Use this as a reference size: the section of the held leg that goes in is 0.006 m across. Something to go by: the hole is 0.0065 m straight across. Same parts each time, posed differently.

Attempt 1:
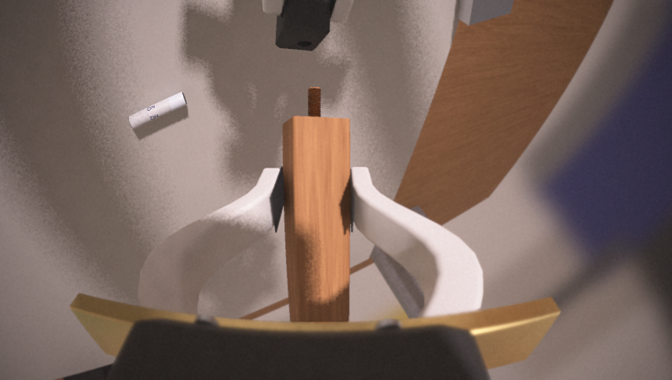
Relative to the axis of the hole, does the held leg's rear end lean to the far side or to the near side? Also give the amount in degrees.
0°
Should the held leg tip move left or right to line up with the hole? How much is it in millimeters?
4.6 mm left
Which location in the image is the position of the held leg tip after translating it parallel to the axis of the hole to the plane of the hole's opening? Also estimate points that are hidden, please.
(314, 43)

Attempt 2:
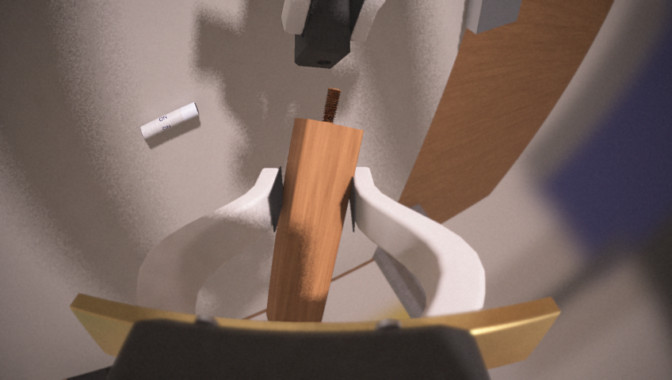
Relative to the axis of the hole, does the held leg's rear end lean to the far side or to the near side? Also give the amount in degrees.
6° to the far side
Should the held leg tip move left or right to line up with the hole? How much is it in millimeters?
4.6 mm left
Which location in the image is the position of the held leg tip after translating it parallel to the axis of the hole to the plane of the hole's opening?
(334, 56)

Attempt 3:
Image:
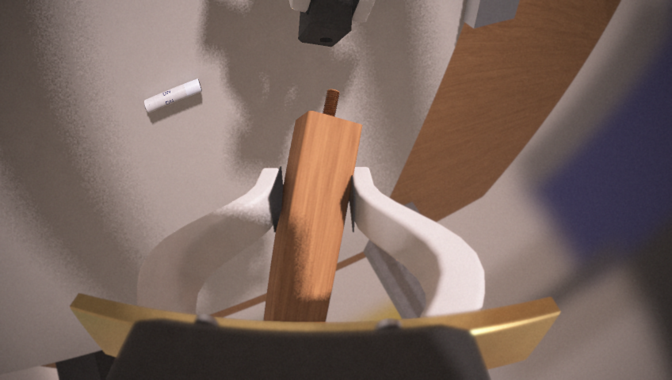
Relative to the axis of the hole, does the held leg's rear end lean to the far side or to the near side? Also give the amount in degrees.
7° to the near side
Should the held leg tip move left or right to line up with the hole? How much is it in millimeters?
4.4 mm left
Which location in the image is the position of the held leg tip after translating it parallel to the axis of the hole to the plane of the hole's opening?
(335, 35)

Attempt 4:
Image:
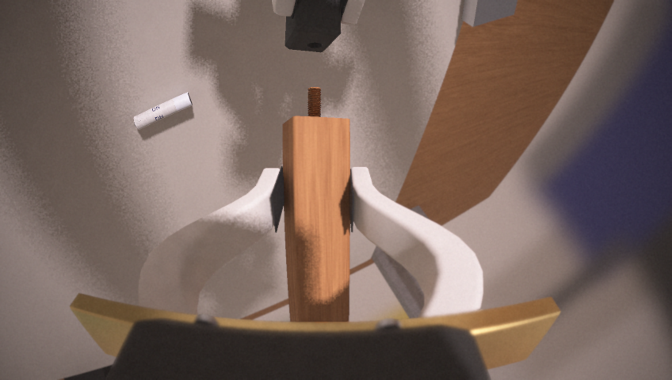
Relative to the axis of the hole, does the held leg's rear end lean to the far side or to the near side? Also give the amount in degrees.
0°
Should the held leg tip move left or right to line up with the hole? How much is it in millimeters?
0.0 mm
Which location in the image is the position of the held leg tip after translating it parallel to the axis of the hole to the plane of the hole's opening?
(314, 45)

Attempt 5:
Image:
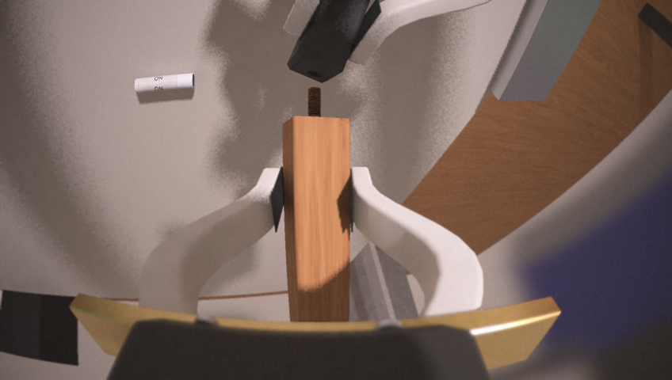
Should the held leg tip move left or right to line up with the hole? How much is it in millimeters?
1.9 mm left
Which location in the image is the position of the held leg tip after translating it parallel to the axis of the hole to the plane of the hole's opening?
(318, 78)

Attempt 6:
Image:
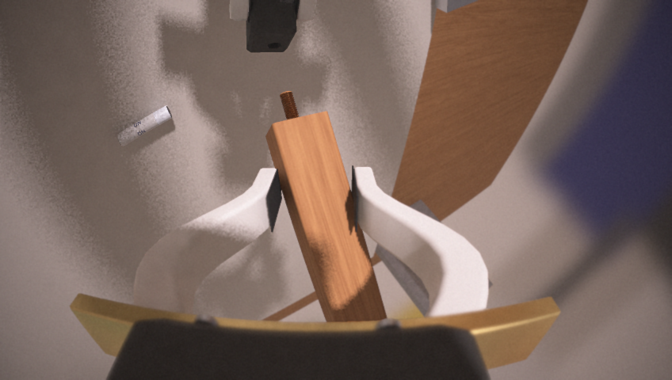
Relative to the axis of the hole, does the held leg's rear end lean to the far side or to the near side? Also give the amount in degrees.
3° to the near side
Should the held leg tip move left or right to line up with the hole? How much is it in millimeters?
3.7 mm left
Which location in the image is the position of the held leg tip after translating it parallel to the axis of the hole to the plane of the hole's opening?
(282, 44)

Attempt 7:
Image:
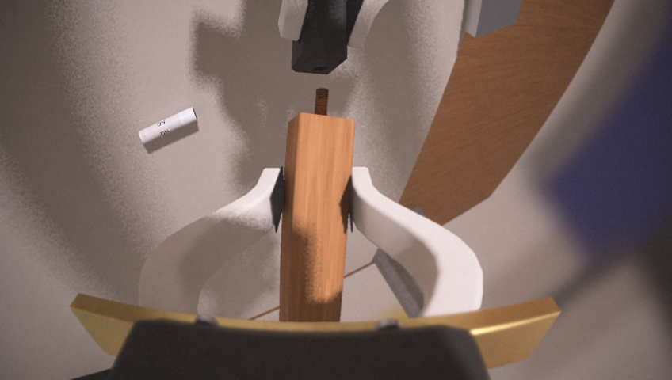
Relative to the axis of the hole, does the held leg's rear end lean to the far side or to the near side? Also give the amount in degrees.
3° to the near side
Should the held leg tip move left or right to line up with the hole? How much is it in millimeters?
0.7 mm left
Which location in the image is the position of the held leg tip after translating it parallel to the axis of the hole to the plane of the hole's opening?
(322, 68)

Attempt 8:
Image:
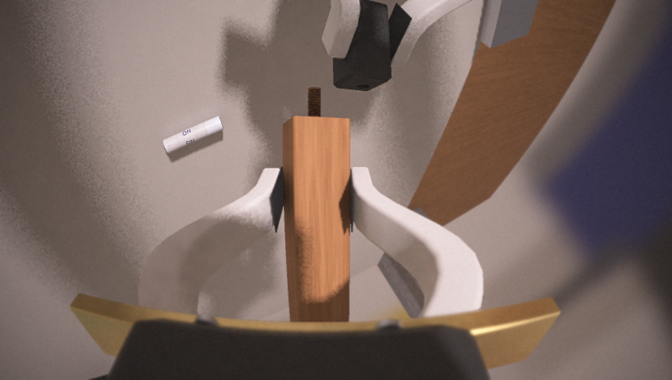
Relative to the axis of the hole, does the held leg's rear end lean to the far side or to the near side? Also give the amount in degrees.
0°
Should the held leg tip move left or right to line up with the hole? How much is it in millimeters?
22.1 mm right
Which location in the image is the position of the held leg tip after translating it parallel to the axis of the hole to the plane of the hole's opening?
(314, 82)
